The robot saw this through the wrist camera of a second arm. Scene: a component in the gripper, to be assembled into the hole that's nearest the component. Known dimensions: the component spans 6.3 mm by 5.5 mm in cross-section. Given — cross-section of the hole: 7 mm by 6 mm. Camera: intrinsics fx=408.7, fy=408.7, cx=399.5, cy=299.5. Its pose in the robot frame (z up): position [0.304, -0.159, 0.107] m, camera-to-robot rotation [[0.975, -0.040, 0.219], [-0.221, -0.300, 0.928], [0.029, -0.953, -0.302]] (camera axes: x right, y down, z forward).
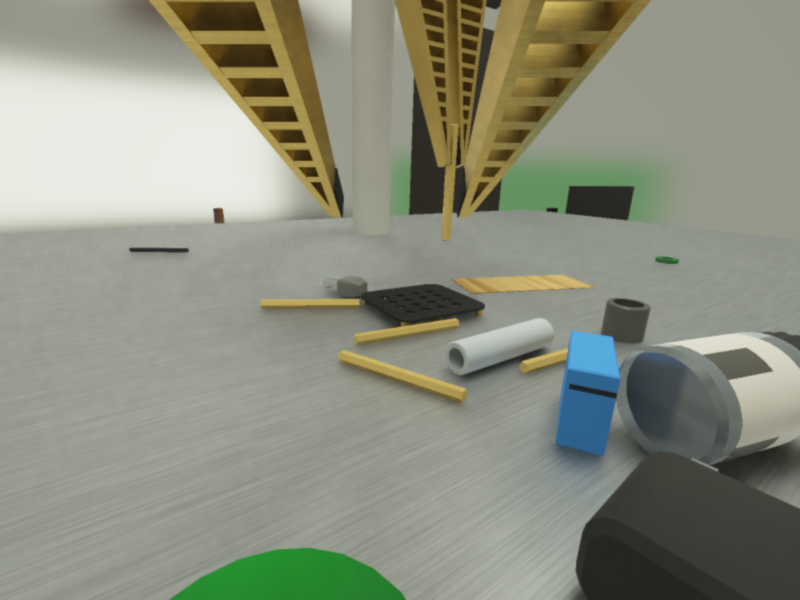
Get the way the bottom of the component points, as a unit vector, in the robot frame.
[-0.01, 0.00, -1.00]
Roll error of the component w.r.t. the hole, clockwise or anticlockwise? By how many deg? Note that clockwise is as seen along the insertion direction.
Can't tell exactly from this view: somewhere between 34° clockwise and 13° anticlockwise. I'd look again from closer, or from another side.
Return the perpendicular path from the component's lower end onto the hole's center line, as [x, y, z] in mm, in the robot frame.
[-0.1, 0.2, 0.0]
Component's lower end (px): (445, 240)
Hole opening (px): (441, 306)
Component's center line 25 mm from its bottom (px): (448, 199)
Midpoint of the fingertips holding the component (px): (451, 165)
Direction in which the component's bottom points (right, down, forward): [-0.03, 0.95, 0.30]
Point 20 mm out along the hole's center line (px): (443, 276)
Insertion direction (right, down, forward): [-0.03, 0.95, 0.30]
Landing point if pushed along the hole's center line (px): (441, 306)
